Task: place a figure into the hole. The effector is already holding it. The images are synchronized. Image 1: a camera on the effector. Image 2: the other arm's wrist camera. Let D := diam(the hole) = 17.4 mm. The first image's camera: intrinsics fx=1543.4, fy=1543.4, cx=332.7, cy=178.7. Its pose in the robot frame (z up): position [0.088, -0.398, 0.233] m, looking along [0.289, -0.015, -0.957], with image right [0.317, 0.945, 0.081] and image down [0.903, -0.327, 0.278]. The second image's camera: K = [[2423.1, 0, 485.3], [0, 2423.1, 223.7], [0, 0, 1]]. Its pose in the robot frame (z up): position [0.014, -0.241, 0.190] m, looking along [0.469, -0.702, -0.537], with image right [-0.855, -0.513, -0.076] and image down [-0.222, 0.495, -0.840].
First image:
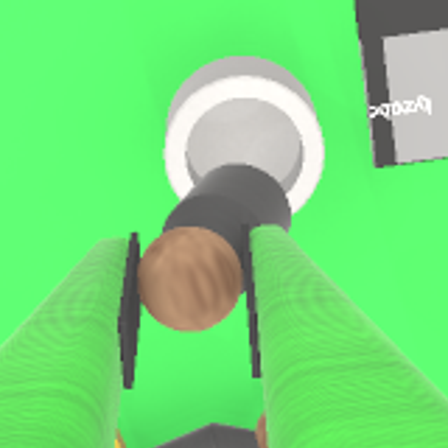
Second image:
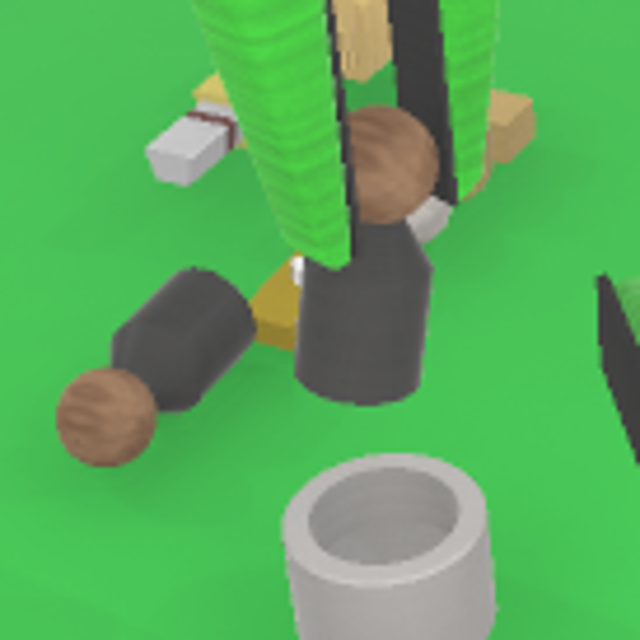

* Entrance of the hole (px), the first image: (244, 155)
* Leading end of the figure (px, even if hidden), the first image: (241, 212)
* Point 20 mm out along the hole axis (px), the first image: (248, 194)
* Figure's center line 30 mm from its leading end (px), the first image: (179, 292)
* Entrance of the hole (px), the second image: (384, 515)
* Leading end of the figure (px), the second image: (356, 379)
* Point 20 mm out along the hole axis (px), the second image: (365, 373)
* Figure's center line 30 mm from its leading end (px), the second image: (383, 126)
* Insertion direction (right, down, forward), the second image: [0.08, 0.84, 0.54]
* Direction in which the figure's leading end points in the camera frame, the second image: [-0.11, 0.92, 0.37]
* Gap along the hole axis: 16.9 mm
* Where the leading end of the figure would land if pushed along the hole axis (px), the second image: (372, 497)
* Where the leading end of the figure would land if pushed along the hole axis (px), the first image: (238, 177)
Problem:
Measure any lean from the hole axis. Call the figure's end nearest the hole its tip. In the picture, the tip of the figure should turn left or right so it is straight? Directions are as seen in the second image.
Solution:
right
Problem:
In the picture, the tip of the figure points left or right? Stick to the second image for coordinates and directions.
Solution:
left
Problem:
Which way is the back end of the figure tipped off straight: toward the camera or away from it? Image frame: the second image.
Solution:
The back end is tipped away from the camera.
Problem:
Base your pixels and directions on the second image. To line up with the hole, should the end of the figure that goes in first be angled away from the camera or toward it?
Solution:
away
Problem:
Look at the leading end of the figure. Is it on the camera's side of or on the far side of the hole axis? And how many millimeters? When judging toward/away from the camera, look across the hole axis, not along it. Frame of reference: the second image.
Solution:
Far side, 3.4 mm
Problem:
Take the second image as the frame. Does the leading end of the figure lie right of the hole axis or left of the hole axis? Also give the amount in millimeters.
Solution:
Left, 1.1 mm
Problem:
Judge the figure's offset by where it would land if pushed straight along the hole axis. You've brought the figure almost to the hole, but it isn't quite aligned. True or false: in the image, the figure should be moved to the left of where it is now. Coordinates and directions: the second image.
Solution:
False
